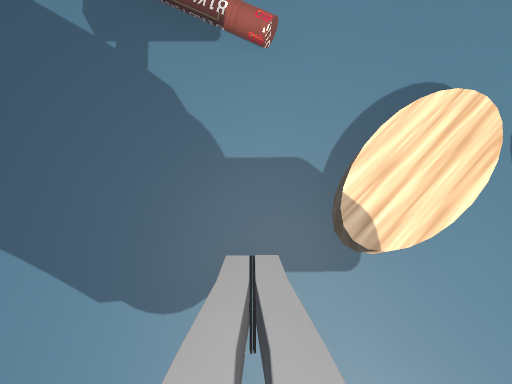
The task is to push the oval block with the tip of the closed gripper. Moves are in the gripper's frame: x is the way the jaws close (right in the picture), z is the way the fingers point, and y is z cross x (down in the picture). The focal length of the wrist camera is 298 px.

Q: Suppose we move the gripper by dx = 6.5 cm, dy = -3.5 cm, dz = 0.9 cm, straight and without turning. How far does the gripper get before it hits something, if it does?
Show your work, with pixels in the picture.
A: Path of the gripper's tip: [252, 274] to [412, 184]
Height above the table: 0.7 cm to 1.9 cm
After 3.1 cm, a finger hits the oval block at [345, 228].
Answer: About 3.1 cm
